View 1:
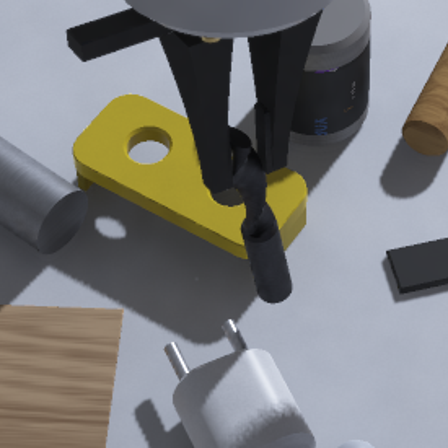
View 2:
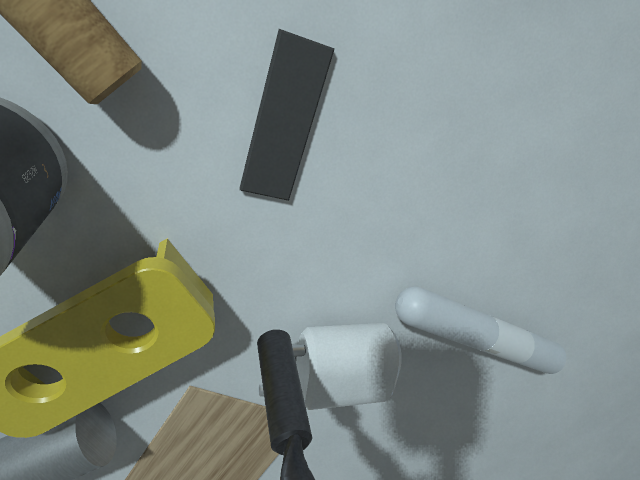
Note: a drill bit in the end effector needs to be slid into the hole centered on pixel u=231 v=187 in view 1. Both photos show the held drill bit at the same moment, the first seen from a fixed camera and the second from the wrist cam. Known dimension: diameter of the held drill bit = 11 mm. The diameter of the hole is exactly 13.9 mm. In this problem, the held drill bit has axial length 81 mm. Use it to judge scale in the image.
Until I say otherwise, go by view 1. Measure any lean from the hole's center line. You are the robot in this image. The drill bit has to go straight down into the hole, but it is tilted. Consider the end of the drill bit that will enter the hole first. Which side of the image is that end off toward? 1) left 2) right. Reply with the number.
2
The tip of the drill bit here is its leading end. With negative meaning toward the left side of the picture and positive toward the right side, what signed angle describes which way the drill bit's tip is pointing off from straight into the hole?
+7°
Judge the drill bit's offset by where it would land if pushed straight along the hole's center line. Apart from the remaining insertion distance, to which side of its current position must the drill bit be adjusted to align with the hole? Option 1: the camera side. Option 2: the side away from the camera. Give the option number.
2
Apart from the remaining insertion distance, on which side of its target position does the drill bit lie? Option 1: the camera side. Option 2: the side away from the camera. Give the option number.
1
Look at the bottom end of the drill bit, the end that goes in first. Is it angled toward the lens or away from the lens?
away
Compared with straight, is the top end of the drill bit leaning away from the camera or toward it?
Toward
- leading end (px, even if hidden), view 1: (275, 289)
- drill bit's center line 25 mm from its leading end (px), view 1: (264, 246)
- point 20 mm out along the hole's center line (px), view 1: (229, 148)
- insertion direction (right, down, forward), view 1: [-0.03, 0.65, 0.76]
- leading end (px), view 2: (273, 338)
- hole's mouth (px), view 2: (130, 333)
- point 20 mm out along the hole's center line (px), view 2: (118, 383)
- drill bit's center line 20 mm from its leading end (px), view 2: (282, 391)
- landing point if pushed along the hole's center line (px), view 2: (272, 334)
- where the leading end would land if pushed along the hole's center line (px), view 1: (275, 293)
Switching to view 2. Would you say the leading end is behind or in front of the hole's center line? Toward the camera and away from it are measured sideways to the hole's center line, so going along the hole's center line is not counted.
behind
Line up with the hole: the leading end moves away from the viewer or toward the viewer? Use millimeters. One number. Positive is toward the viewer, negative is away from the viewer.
4.1
